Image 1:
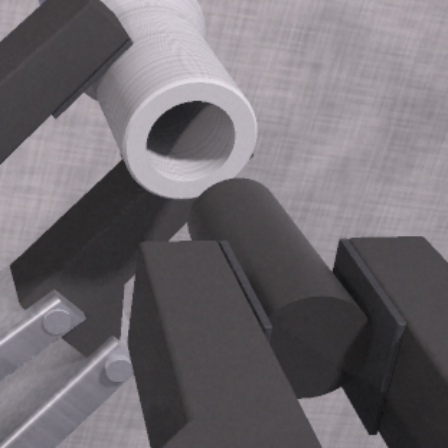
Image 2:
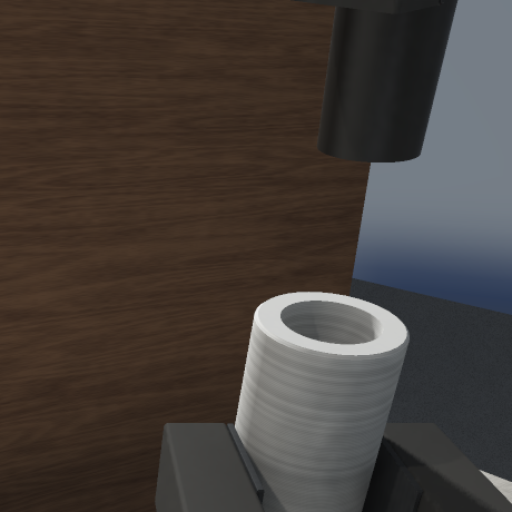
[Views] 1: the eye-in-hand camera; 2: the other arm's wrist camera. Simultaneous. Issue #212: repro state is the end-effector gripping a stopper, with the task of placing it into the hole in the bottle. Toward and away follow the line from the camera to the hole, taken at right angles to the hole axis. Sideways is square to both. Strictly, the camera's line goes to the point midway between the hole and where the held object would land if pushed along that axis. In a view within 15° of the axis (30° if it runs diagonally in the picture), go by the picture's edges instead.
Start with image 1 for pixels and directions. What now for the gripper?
It's lined up and straight, so slide it straight in.
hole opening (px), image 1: [190, 141]
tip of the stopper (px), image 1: [232, 218]
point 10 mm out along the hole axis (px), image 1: [209, 175]
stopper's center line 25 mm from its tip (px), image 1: [299, 329]
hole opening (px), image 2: [331, 321]
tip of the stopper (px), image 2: [367, 149]
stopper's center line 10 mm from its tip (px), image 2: [385, 56]
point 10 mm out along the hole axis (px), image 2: [347, 246]
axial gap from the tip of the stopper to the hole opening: 21.7 mm
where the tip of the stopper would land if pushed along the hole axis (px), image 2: [329, 321]
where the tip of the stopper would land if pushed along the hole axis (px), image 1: [189, 141]
